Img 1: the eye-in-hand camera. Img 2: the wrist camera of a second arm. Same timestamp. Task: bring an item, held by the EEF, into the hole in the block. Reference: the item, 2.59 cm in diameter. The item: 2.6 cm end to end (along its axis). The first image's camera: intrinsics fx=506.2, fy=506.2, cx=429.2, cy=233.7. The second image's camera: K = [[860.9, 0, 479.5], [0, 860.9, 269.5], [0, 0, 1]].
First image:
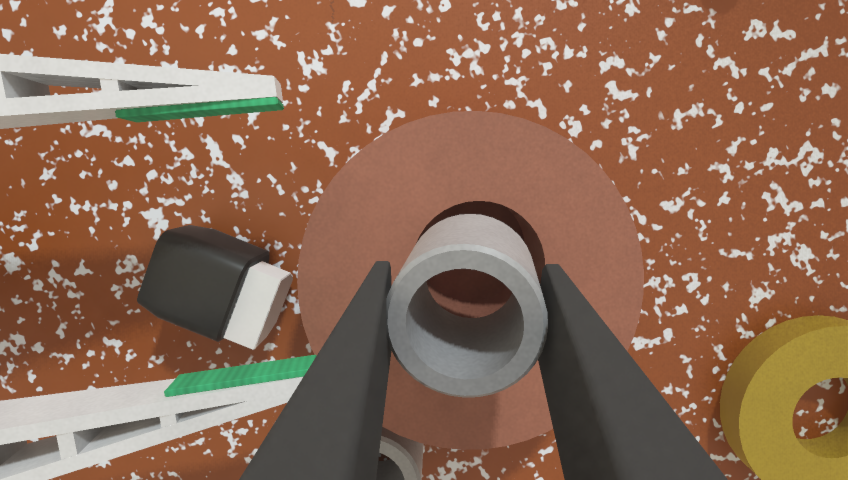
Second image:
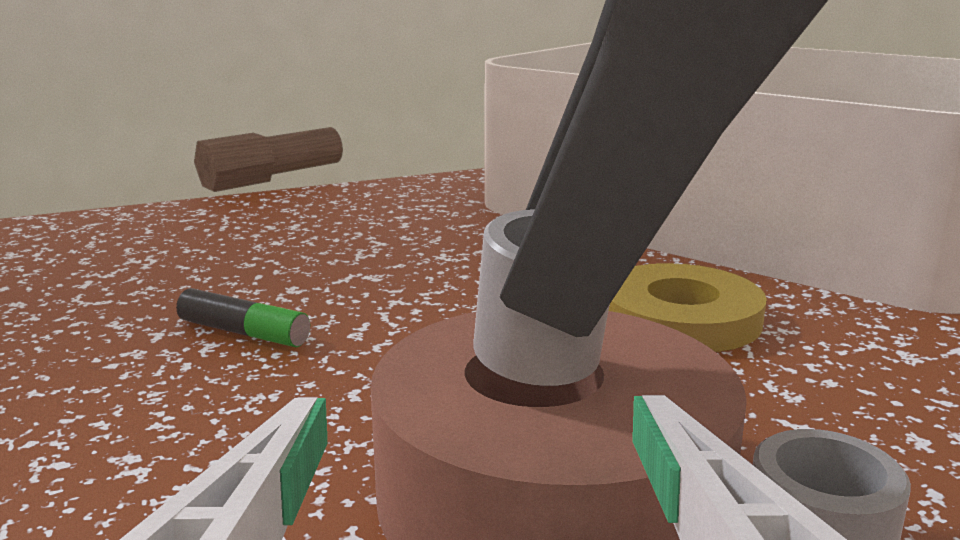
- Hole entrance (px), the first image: (478,267)
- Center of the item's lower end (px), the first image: (470,275)
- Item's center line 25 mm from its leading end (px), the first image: (464,323)
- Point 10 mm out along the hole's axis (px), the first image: (482,277)
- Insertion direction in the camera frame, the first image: [0.02, -0.13, 0.99]
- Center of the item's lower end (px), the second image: (536,349)
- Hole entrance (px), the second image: (534,372)
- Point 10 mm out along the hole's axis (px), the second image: (535,328)
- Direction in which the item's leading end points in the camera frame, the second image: [-0.08, 0.89, 0.45]
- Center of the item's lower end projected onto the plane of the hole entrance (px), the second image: (535,377)
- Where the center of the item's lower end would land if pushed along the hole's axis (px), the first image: (468,269)
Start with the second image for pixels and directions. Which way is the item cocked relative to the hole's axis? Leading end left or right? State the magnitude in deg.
Left, 5°
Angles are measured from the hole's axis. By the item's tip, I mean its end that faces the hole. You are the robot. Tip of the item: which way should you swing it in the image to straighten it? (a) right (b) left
a
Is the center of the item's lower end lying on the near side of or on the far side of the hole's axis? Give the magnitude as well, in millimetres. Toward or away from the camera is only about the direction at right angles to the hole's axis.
Near side, 2.1 mm
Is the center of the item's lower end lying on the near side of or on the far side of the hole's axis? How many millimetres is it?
Near side, 2.1 mm
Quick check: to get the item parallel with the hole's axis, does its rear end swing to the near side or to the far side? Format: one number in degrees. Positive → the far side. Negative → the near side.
6
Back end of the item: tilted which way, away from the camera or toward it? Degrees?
Toward the camera, 6°
